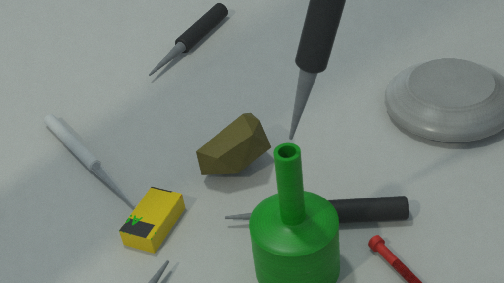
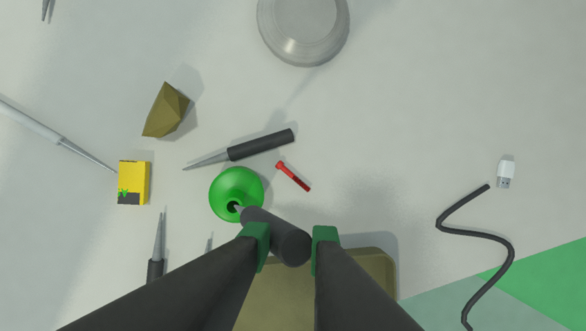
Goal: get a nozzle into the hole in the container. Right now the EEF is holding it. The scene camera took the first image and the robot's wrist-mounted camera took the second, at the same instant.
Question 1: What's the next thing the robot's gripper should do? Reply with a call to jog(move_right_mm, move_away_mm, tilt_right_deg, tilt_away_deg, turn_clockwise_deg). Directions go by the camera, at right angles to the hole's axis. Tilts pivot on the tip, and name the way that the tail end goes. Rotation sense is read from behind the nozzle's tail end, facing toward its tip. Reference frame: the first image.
jog(-2.5, -1.3, -15, 4, 0)
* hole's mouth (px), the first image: [287, 151]
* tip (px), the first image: [290, 138]
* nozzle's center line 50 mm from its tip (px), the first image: [311, 59]
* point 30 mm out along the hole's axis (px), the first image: [282, 105]
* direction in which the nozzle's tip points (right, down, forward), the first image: [-0.15, 0.72, 0.68]
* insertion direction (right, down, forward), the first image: [0.10, 0.76, 0.64]
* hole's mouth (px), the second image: [233, 206]
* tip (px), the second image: [235, 205]
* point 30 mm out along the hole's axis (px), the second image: [230, 215]
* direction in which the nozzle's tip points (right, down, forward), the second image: [-0.38, -0.02, 0.93]
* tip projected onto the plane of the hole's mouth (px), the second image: [235, 204]
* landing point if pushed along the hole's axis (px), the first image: [291, 149]
